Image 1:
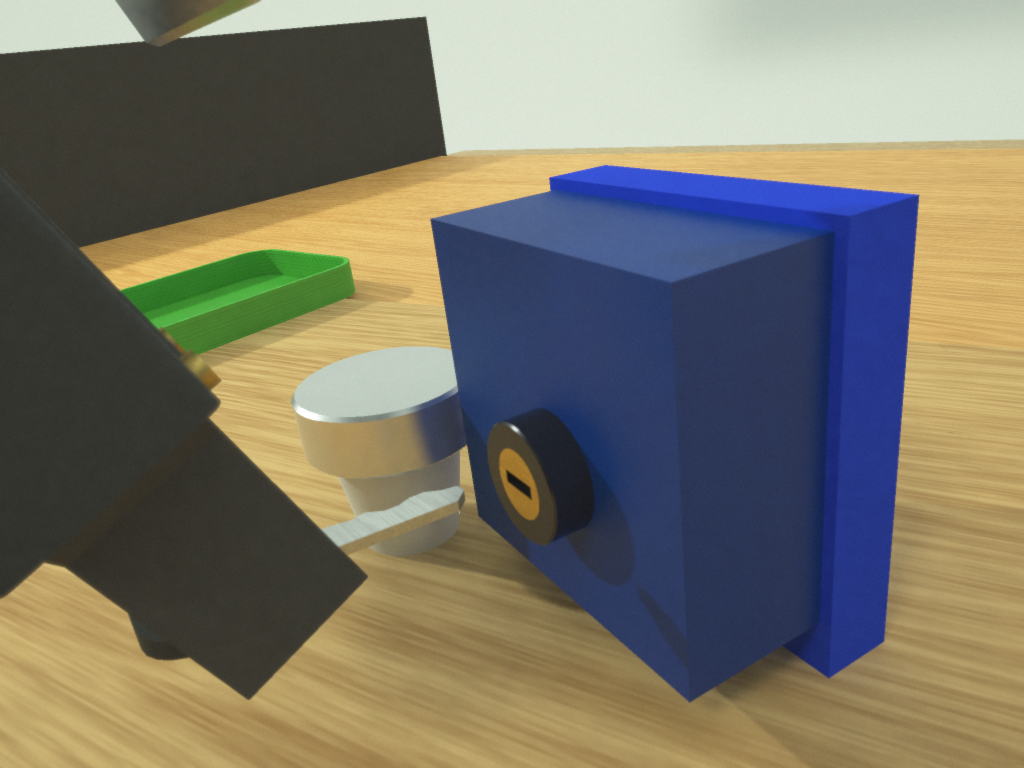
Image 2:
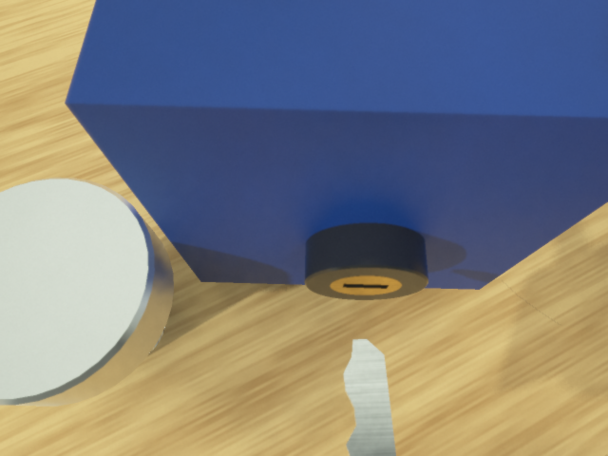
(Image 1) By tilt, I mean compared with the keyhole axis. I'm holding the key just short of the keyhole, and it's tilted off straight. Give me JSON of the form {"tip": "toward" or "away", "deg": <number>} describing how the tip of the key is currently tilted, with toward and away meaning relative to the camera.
{"tip": "away", "deg": 5}
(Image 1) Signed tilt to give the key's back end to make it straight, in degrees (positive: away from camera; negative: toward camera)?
+5°
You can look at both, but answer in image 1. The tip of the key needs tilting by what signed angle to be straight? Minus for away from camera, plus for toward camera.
+5°
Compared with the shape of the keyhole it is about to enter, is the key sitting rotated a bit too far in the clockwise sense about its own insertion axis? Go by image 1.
No
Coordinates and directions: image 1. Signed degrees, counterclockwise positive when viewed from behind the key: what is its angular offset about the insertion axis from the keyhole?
+3
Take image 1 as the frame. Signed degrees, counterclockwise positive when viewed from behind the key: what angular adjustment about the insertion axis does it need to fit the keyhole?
-3
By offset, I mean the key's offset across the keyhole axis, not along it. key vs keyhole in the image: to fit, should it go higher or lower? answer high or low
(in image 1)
low
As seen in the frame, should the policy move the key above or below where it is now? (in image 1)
Below
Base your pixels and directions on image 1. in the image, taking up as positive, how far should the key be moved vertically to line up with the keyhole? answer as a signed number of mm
-2.5 mm
